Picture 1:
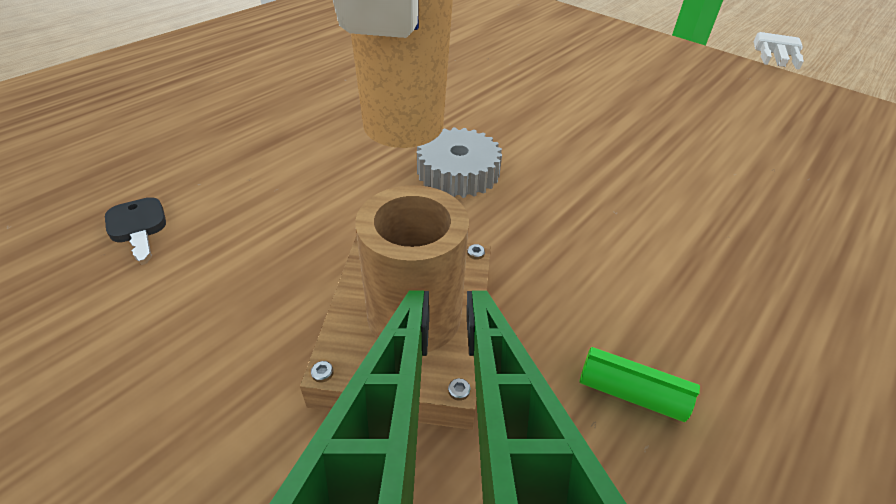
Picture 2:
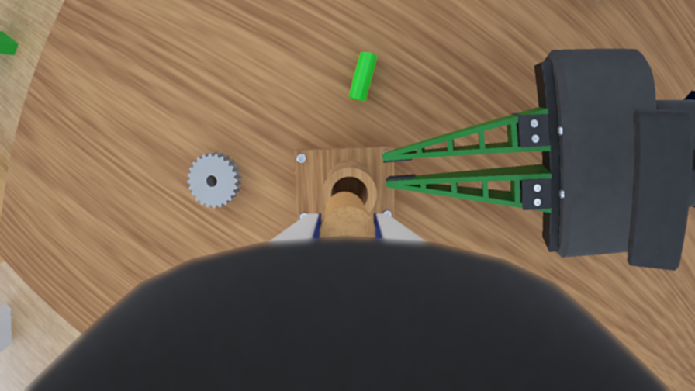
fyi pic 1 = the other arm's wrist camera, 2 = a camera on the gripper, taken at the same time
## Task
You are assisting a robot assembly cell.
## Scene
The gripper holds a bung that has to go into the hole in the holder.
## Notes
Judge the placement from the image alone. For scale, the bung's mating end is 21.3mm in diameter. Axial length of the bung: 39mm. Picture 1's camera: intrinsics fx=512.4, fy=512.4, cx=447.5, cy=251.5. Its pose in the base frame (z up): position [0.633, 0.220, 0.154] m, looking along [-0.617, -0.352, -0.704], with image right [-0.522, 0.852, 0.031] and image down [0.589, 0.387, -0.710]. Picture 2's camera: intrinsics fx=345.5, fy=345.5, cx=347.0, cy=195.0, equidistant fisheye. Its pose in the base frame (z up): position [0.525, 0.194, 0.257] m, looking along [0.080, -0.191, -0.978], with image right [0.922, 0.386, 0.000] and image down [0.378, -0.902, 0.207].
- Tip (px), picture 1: (403, 124)
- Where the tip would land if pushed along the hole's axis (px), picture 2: (345, 198)
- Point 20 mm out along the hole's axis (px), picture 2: (349, 202)
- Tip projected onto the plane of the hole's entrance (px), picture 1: (406, 213)
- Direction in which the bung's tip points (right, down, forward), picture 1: [-0.04, 0.68, 0.73]
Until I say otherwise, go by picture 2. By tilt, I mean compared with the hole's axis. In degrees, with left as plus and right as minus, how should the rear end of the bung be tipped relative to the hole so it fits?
+2.3°
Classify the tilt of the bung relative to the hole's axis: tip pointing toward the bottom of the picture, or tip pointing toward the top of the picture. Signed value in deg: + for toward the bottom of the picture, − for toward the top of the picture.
+0.8
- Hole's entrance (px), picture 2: (349, 194)
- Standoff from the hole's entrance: 29.3 mm
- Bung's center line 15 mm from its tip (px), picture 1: (401, 67)
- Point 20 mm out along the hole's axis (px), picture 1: (411, 161)
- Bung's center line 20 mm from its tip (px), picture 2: (346, 221)
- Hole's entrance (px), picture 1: (412, 219)
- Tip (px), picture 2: (344, 211)
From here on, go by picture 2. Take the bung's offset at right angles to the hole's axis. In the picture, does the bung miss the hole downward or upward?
It misses downward in the picture.
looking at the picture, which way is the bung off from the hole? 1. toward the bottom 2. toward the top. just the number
1
